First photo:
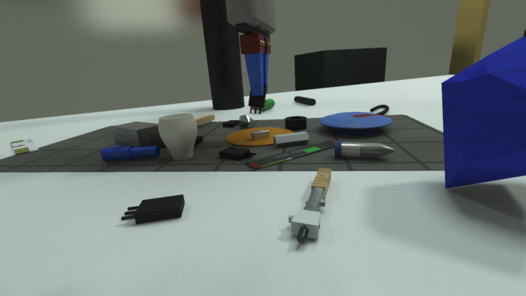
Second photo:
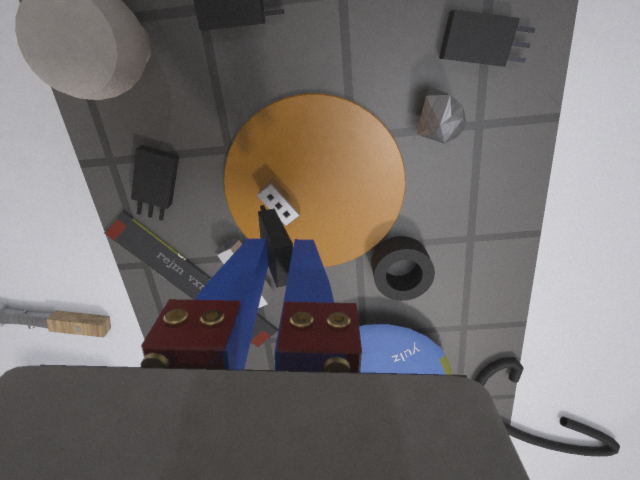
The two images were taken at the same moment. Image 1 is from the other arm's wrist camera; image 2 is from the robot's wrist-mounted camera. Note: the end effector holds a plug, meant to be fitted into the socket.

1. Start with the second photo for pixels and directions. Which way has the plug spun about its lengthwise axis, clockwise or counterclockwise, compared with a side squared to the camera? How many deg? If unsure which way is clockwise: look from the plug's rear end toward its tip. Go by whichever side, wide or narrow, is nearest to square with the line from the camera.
clockwise, 16.5°

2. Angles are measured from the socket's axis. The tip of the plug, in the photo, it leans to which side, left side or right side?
left

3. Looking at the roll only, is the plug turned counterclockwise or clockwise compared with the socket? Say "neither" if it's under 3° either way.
clockwise

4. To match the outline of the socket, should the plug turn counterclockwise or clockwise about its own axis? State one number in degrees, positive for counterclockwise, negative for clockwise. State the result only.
39.2

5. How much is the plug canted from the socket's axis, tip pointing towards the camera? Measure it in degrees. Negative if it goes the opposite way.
0.1

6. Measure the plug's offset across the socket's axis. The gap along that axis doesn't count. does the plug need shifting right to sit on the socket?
yes

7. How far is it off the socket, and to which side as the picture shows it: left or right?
4.3 mm to the left

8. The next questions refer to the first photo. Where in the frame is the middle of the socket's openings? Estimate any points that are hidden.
[259, 131]

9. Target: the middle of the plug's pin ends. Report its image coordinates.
[255, 113]

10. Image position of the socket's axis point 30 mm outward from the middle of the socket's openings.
[257, 103]

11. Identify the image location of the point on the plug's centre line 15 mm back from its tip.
[257, 99]

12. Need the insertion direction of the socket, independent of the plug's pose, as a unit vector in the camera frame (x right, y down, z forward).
[0.07, 0.95, 0.30]

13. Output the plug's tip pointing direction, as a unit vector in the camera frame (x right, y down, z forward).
[-0.14, 0.99, -0.01]

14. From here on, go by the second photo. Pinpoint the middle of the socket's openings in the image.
[278, 206]

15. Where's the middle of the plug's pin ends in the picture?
[263, 218]

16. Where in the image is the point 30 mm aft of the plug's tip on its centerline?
[283, 263]

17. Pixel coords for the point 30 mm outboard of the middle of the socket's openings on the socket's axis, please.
[269, 236]

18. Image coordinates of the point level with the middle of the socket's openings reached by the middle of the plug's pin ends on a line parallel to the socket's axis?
[269, 200]

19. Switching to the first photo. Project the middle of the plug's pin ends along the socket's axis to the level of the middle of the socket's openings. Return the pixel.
[256, 131]
